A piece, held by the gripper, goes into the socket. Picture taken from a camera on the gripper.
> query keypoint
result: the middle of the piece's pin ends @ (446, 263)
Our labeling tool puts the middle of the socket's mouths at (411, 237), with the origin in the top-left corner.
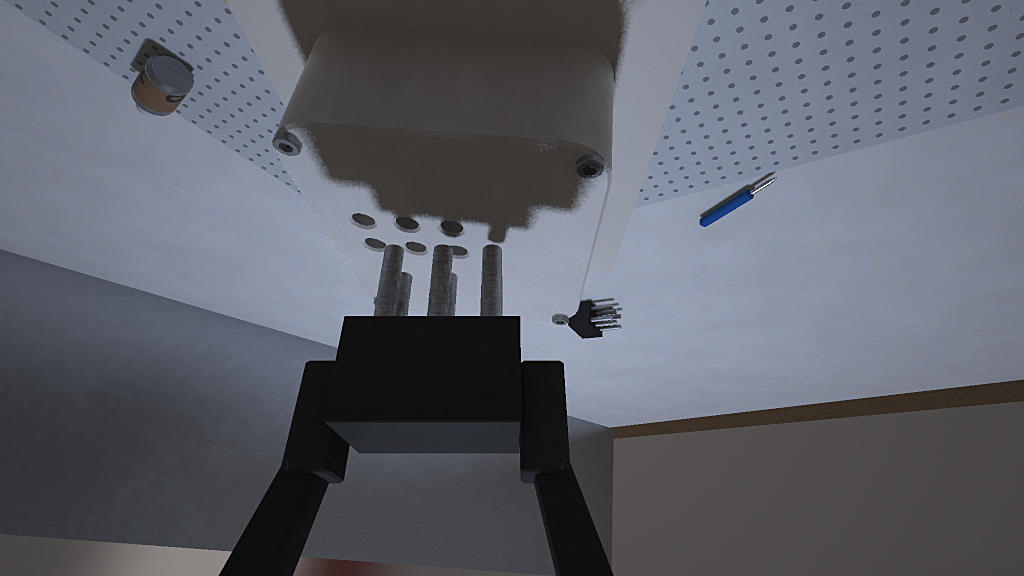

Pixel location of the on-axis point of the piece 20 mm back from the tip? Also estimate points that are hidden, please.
(440, 334)
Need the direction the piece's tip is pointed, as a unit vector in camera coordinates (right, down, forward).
[0.00, -0.85, 0.53]
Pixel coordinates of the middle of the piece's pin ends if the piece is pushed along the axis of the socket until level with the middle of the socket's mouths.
(452, 230)
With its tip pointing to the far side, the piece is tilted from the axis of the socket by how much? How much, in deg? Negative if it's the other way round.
+7
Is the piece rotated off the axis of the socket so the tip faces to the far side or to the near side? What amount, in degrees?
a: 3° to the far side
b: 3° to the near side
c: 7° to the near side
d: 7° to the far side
d
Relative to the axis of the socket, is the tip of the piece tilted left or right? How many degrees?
Left, 5°
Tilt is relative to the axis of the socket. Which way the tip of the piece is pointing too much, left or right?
It points too much to the left.
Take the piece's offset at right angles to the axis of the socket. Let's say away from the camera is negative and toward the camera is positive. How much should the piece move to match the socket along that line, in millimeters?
-8.2 mm
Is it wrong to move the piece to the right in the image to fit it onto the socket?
Yes
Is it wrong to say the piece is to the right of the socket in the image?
No
